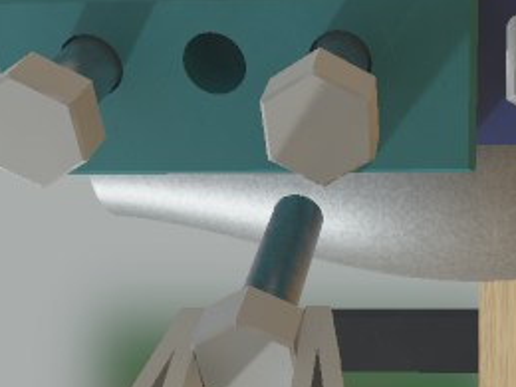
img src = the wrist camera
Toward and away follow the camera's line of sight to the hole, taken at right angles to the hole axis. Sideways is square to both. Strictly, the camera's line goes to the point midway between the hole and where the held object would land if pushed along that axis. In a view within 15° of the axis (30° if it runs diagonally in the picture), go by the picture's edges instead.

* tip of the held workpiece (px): [298, 216]
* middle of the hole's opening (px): [214, 64]
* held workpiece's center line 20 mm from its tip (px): [273, 287]
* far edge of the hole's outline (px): [204, 91]
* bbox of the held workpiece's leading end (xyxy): [273, 194, 323, 237]
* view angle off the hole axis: 25 degrees
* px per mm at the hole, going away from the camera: 6.1
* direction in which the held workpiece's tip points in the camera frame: [0.09, -0.64, 0.76]

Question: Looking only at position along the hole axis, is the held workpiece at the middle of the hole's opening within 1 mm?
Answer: yes
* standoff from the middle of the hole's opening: 0.5 mm
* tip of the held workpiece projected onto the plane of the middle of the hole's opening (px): [298, 215]

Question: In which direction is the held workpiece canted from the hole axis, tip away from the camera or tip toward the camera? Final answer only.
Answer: toward

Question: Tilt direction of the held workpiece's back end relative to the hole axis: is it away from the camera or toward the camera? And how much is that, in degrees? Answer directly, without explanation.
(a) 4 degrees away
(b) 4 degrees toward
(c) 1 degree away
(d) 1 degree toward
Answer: a

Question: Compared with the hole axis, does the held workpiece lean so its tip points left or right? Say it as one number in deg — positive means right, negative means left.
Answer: 1

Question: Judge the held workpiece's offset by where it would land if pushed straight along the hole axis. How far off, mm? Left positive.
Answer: -21.6 mm

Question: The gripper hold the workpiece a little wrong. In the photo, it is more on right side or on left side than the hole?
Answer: Right side

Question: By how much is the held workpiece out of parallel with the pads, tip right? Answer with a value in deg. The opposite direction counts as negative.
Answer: 3

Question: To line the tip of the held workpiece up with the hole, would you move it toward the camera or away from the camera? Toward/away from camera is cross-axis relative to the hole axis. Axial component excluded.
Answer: toward

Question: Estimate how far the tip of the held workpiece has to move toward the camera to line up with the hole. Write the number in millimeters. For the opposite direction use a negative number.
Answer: 18.2
